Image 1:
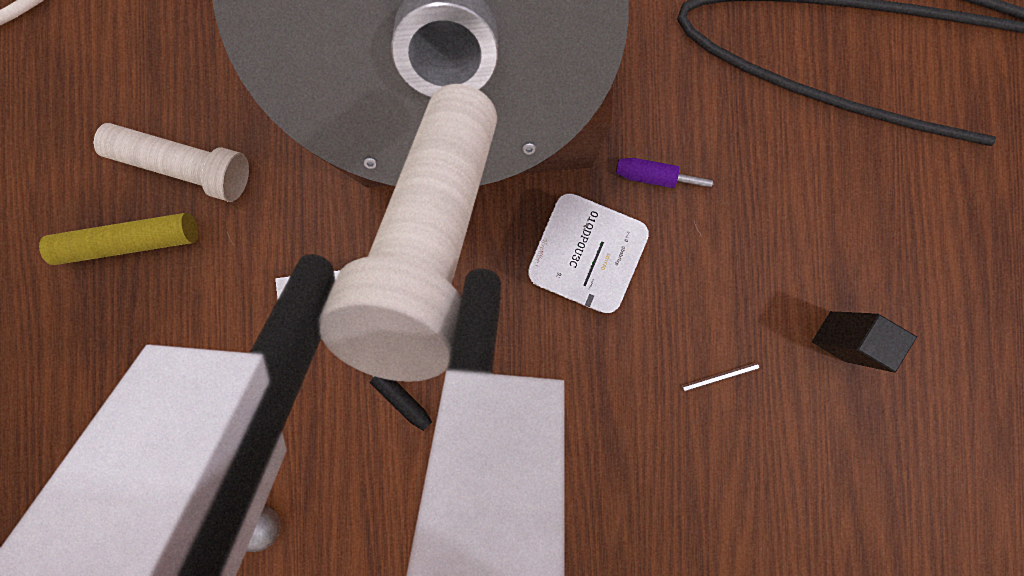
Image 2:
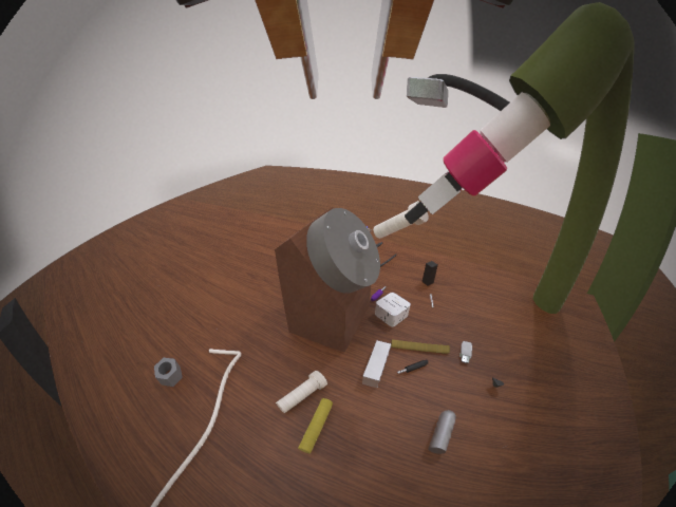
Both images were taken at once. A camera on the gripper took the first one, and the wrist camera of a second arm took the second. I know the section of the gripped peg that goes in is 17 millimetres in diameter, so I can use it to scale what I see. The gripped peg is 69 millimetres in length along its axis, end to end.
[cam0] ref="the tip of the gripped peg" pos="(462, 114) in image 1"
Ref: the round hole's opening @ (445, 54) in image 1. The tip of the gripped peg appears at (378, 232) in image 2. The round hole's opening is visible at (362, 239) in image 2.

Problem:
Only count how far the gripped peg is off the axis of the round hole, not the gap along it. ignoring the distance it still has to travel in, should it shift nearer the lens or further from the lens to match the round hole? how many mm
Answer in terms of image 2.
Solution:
nearer the lens, 5.0 mm

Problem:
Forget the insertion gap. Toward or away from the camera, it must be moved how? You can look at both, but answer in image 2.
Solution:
Toward the camera

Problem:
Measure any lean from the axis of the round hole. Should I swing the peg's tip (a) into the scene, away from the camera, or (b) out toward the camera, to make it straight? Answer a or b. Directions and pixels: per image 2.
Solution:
b

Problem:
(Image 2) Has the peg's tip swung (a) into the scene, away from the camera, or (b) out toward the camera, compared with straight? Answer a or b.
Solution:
a

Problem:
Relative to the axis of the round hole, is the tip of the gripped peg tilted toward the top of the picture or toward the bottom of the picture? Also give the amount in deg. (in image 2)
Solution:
Up, 2.0°

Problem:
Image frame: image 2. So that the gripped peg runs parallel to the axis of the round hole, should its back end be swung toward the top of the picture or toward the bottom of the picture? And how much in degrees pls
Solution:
Up, 2.0°
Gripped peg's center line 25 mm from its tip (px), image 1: (439, 182)
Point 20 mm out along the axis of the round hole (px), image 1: (442, 99)
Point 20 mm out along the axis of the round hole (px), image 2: (374, 233)
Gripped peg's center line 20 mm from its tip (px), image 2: (390, 226)
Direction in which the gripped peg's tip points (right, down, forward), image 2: [-0.62, 0.29, 0.73]
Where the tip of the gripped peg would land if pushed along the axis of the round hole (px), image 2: (364, 239)
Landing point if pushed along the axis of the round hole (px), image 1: (463, 61)

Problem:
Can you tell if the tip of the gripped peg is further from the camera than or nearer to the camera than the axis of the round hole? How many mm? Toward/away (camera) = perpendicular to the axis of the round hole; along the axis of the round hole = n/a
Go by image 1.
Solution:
Further, 1.5 mm

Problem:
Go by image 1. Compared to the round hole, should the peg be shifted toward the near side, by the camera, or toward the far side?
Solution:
Toward the near side, 1.5 mm.

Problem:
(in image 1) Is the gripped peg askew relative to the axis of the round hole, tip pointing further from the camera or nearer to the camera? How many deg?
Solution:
Nearer, 1.5°

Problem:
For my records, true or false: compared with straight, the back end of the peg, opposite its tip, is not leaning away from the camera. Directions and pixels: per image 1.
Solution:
False
